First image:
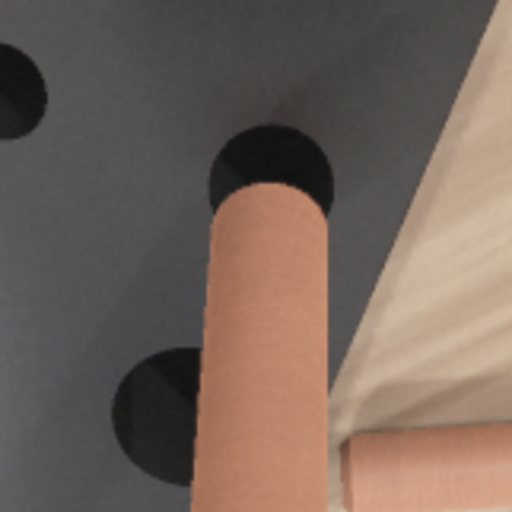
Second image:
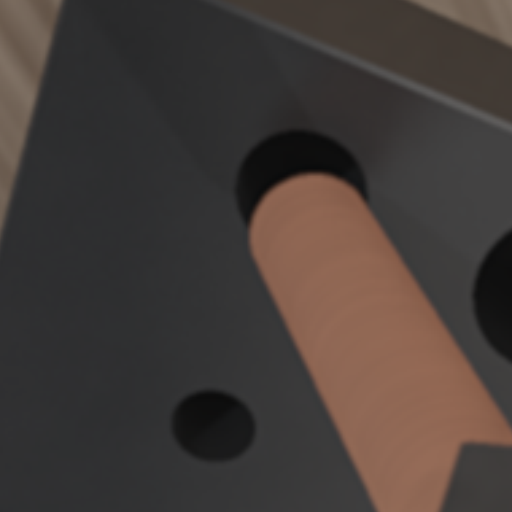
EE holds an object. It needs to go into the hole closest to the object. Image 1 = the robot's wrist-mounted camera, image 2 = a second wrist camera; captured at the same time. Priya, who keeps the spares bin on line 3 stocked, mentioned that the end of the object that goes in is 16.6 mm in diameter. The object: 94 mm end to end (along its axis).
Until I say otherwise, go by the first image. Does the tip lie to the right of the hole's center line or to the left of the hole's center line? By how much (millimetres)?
0.2 mm left
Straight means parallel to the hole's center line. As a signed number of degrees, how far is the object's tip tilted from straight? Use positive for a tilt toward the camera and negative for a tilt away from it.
+15°
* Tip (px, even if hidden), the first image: (269, 225)
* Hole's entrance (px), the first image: (271, 190)
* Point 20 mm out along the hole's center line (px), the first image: (270, 243)
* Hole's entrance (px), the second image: (302, 195)
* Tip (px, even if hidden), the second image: (307, 227)
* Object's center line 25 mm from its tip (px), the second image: (355, 312)
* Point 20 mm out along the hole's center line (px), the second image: (297, 253)
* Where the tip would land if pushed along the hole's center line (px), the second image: (309, 196)
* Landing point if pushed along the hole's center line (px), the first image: (270, 197)
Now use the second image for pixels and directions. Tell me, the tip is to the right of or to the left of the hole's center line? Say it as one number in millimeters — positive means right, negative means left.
1.1
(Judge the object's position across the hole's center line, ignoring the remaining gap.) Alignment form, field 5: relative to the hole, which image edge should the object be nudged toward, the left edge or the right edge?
Left edge
